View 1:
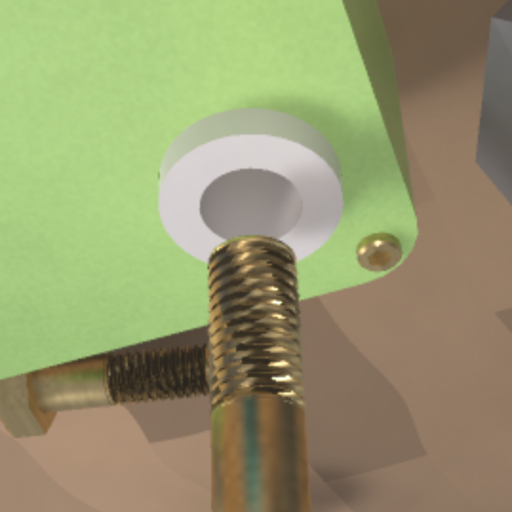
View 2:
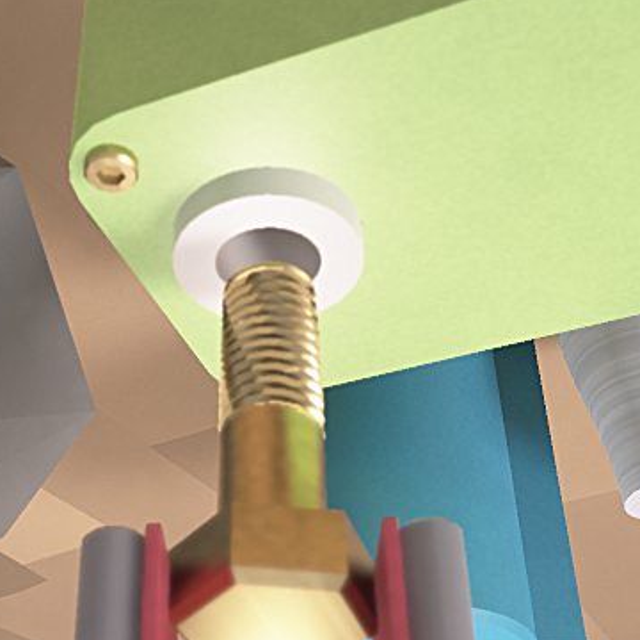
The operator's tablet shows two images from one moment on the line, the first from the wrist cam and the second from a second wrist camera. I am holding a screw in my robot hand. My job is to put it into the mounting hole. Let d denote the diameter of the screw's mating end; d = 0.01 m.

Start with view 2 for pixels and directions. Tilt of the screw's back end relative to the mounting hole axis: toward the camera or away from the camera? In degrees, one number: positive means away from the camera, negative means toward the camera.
-8

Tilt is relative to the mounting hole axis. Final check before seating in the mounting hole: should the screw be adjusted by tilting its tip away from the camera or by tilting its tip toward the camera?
It should be adjusted by tilting its tip 8° toward the camera.

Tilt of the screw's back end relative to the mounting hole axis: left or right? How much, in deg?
left, 1 degree

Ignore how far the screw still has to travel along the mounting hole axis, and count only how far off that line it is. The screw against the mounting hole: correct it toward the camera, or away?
away

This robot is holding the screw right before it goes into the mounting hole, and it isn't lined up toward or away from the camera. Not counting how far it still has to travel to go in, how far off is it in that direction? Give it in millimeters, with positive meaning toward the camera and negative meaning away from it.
+1.9 mm
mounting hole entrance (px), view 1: (251, 208)
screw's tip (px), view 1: (252, 259)
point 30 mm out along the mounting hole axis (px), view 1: (256, 435)
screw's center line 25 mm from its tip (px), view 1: (260, 470)
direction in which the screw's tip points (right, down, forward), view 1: [-0.04, -0.92, 0.39]
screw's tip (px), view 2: (269, 295)
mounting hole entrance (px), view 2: (268, 263)
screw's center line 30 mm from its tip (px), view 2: (272, 536)
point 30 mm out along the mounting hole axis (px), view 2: (275, 511)
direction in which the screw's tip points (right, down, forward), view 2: [-0.01, -0.78, 0.63]
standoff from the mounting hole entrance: 5.9 mm
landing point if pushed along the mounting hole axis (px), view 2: (268, 251)
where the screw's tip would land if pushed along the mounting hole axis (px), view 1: (251, 220)

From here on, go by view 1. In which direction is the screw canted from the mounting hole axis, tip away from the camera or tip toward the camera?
toward

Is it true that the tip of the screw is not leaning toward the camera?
No

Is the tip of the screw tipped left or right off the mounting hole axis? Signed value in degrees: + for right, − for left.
-1
